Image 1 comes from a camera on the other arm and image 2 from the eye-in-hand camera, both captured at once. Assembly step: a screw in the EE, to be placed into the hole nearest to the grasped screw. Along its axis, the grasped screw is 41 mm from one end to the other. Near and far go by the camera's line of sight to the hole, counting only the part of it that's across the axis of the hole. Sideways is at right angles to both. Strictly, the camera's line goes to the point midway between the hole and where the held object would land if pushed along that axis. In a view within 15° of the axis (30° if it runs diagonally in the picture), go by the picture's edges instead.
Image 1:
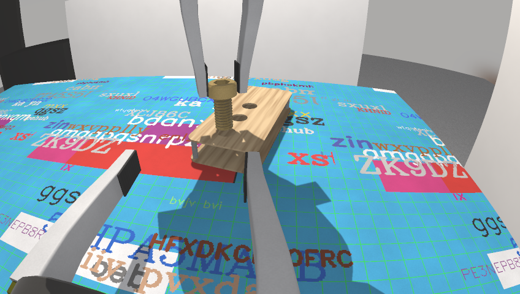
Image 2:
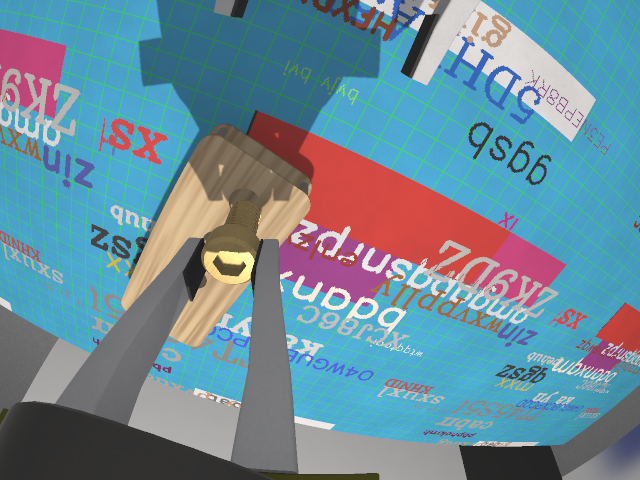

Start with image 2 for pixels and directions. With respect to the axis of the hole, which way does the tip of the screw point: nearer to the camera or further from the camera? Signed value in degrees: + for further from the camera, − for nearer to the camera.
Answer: -1
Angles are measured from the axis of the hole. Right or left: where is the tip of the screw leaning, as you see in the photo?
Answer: left
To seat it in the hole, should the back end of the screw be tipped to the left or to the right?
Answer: left
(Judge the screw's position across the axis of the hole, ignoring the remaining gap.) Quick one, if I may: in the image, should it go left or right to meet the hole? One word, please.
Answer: left
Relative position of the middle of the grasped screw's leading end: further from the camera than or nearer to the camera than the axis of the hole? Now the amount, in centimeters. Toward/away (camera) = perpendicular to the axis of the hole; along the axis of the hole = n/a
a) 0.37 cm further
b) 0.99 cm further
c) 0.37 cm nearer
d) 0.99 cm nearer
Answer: a
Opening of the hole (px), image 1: (226, 132)
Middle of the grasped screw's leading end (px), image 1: (224, 126)
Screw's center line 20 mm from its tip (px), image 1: (223, 105)
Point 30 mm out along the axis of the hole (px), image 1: (225, 100)
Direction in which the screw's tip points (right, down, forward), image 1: [0.00, 0.86, 0.51]
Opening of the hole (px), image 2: (244, 203)
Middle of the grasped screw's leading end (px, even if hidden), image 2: (245, 213)
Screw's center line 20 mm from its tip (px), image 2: (238, 235)
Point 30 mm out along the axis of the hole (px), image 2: (231, 234)
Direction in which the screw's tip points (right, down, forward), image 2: [-0.03, -0.54, 0.84]
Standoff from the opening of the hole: 0.30 cm
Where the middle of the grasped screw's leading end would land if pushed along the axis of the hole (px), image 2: (246, 210)
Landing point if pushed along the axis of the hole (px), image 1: (224, 129)
